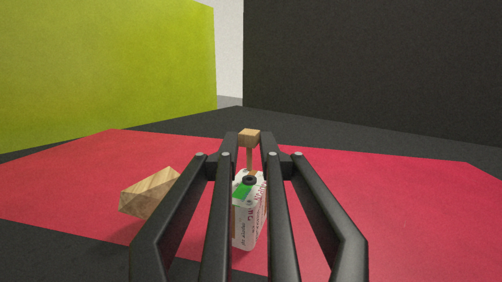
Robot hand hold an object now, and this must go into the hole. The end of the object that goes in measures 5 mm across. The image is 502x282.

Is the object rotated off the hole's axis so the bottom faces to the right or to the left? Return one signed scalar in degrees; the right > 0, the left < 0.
1.5
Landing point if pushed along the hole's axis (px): (249, 177)
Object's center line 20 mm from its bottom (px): (249, 149)
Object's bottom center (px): (249, 170)
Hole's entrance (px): (249, 178)
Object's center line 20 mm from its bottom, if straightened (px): (249, 149)
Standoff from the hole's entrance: 7 mm
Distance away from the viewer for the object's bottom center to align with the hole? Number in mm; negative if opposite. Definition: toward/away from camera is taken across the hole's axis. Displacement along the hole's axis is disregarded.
-2
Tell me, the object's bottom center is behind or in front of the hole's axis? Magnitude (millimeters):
2 mm behind
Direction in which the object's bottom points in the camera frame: [0.00, 0.92, 0.39]
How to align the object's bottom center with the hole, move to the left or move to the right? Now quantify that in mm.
0 mm
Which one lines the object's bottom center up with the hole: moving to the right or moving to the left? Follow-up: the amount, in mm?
0 mm
